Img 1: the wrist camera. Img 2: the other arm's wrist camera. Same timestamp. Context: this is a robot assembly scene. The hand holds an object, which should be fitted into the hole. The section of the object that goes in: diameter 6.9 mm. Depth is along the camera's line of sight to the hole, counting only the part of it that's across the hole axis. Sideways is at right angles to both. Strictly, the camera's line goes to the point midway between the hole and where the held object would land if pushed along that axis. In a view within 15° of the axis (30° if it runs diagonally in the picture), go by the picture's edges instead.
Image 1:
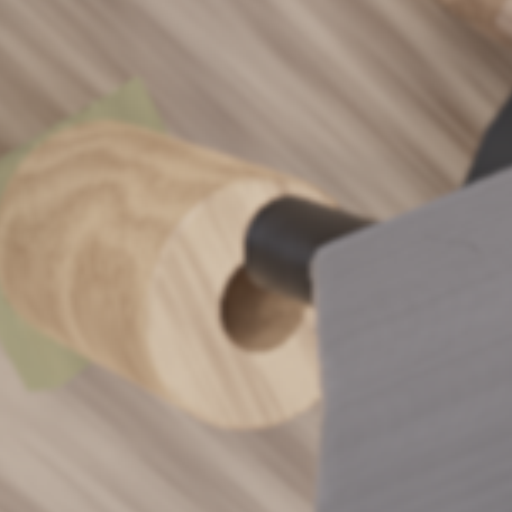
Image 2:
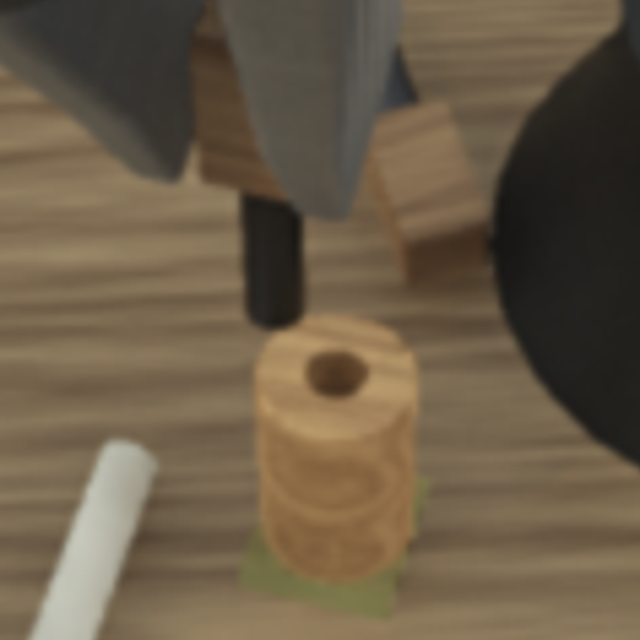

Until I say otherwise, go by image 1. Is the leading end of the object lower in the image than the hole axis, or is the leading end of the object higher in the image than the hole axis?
higher

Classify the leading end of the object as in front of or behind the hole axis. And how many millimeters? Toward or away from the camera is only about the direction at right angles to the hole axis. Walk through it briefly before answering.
Image 1: leading end at (279, 241), hole at (263, 303)
Image 2: leading end at (275, 312), hole at (336, 373)
Let g be the gap along the axis, d the offset away from image 1's camera, and s the offset downward in image 1
s ≈ -4.5 mm
In image 1 it looks -0.6 mm out along the axis: 0.53 g + 0.85 d + 0.02 s = -0.6
In image 2 it looks -6.7 mm across the axis (right is positive): 0.94 d + 0.34 s = -6.7
Solving: g = 7.9 mm, d = -5.5 mm
Answer: in front, 5.5 mm
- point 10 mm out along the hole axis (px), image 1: (333, 333)
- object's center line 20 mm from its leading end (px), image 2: (270, 187)
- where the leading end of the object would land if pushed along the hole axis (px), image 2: (277, 358)
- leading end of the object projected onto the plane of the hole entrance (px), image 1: (225, 220)
